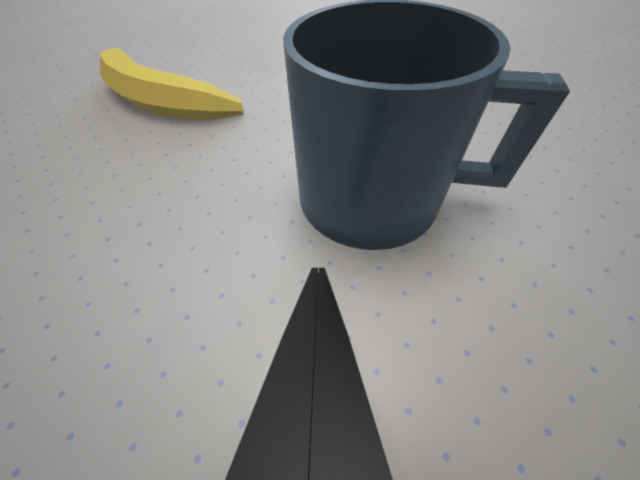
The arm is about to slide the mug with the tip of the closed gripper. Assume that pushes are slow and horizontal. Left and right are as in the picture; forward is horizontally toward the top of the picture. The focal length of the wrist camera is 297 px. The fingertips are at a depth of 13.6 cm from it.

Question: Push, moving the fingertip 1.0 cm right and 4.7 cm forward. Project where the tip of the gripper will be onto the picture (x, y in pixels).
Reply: [337, 204]

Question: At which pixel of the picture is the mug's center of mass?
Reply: [387, 145]

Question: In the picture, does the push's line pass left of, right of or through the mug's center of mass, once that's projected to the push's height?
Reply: Left of it

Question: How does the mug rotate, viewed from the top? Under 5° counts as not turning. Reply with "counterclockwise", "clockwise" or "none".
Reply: clockwise

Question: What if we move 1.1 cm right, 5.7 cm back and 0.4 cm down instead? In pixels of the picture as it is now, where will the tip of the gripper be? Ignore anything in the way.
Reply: [349, 428]
